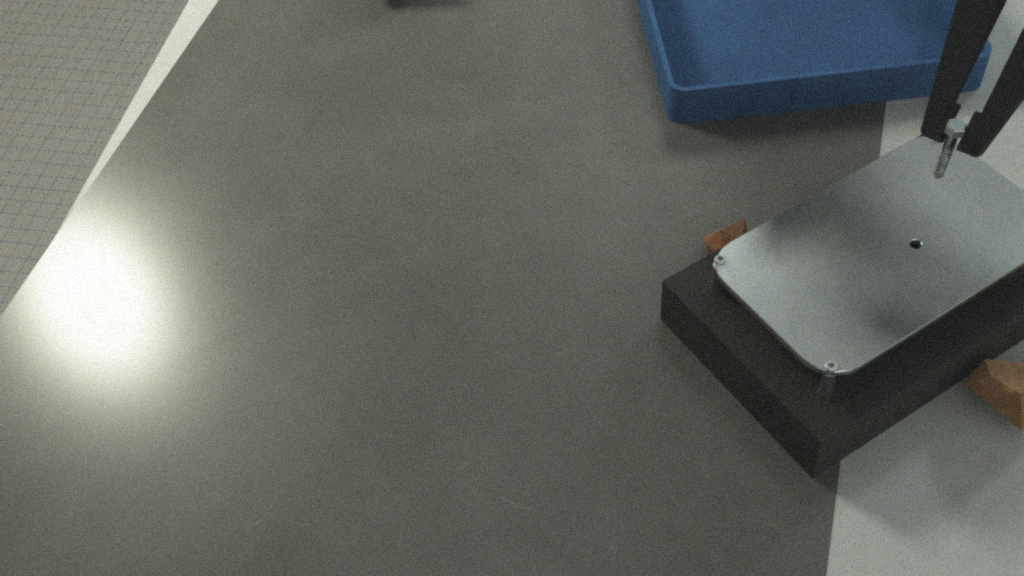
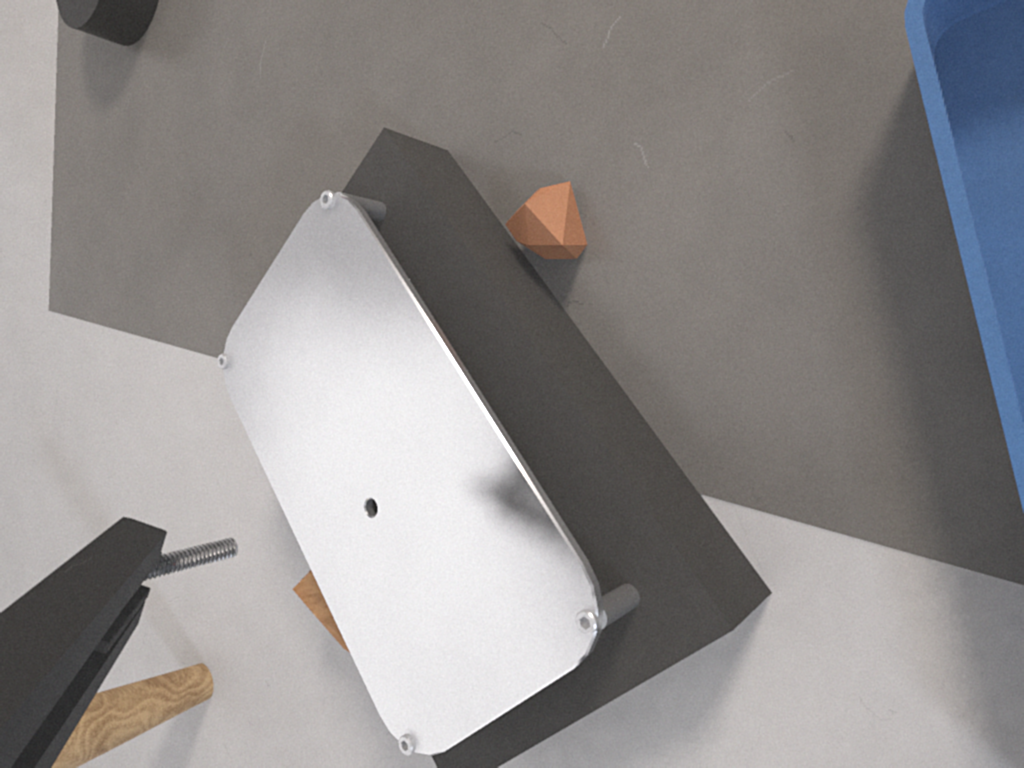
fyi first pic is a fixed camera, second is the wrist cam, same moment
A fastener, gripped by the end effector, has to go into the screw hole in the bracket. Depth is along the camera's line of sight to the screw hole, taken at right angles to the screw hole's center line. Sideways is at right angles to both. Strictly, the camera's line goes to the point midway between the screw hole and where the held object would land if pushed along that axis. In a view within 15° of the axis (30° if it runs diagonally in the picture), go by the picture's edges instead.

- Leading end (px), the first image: (938, 175)
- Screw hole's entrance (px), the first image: (915, 243)
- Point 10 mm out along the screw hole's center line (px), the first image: (920, 226)
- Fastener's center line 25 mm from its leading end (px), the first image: (956, 127)
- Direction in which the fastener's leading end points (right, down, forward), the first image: [0.05, 0.57, 0.82]
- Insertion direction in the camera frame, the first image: [0.06, 0.63, 0.77]
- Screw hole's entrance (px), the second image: (370, 507)
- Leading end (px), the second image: (233, 547)
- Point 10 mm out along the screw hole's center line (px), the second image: (336, 515)
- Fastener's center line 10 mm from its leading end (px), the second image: (180, 560)
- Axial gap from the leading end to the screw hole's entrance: 35.9 mm
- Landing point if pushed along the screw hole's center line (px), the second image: (374, 512)
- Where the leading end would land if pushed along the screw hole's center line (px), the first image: (918, 241)
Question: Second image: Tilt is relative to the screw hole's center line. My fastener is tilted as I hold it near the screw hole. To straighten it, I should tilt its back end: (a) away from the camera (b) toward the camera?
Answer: b
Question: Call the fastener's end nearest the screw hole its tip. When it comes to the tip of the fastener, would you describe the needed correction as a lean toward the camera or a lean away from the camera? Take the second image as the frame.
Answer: Away
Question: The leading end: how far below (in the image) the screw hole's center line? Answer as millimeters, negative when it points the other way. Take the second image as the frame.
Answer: +1.3
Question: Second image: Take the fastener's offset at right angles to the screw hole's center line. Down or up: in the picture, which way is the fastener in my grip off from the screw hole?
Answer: down
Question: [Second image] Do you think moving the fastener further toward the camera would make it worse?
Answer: Yes
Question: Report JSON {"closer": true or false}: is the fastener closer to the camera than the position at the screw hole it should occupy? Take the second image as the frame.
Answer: {"closer": true}
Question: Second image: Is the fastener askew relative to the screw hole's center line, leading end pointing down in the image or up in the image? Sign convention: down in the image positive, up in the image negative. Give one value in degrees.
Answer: 0
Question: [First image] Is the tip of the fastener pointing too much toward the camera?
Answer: No
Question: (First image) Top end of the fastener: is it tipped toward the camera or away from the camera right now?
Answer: toward
